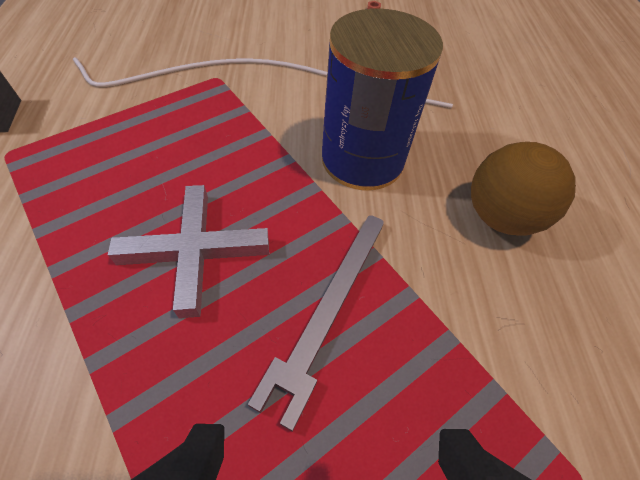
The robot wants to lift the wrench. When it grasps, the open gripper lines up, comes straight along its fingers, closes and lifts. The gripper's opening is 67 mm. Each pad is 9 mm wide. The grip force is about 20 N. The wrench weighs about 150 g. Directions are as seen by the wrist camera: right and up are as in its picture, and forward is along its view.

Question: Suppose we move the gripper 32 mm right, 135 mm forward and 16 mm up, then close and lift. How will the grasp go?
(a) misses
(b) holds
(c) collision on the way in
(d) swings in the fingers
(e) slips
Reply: c
